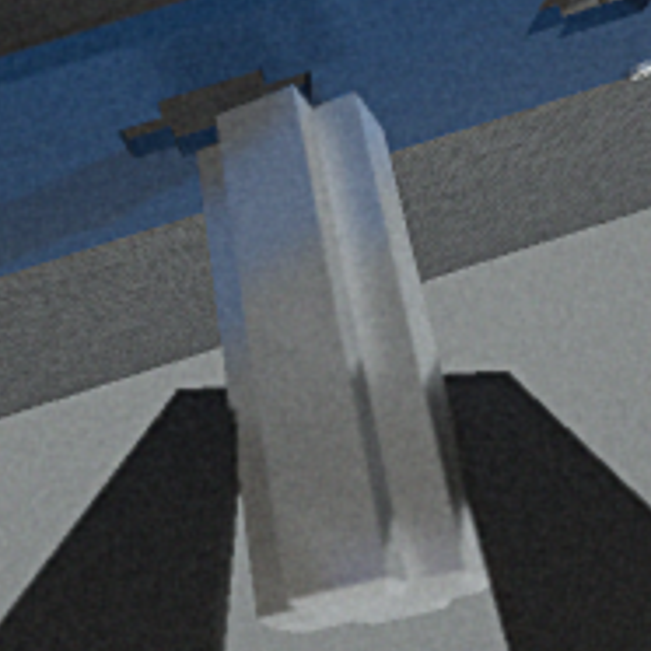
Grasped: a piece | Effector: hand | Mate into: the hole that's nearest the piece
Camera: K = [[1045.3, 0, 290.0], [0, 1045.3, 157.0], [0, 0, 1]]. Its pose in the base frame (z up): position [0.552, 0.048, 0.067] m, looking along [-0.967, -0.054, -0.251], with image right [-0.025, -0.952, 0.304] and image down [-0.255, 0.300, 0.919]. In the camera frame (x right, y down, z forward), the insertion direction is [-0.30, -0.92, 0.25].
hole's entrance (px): [218, 116]
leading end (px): [289, 134]
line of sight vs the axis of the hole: 72°
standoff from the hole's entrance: 4.7 mm
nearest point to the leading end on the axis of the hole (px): [227, 145]
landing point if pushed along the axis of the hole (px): [280, 106]

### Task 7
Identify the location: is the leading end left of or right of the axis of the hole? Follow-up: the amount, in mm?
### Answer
9.3 mm right

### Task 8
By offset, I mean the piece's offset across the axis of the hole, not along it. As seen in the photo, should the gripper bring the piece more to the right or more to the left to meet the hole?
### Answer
It should bring it more to the left.

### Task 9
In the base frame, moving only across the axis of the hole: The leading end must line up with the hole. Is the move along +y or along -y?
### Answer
+y

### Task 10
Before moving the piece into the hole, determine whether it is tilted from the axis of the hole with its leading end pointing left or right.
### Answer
right

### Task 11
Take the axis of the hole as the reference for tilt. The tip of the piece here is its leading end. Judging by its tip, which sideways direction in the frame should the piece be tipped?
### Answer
Left

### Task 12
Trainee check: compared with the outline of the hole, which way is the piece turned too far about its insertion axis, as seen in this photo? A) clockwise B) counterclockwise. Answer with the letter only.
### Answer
B

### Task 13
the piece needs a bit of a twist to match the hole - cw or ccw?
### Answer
cw

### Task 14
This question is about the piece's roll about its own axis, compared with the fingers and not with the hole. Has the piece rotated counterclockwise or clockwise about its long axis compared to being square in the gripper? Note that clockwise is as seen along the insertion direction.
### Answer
counterclockwise

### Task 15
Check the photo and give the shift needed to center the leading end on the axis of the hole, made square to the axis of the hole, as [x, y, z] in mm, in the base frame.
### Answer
[4.1, 9.4, 0.0]

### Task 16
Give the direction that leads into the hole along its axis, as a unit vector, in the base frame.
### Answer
[0.00, 0.00, -1.00]

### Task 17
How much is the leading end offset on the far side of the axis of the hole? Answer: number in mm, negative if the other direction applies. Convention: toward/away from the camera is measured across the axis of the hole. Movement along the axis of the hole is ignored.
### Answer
4.4

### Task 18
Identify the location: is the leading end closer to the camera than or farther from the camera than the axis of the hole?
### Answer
farther

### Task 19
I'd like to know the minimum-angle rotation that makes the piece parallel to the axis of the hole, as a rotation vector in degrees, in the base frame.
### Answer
[8, -16, 0]

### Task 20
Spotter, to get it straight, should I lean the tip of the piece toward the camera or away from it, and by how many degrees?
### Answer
Toward the camera, 17°

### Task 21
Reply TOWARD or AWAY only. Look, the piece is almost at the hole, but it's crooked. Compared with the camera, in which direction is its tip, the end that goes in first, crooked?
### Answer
AWAY
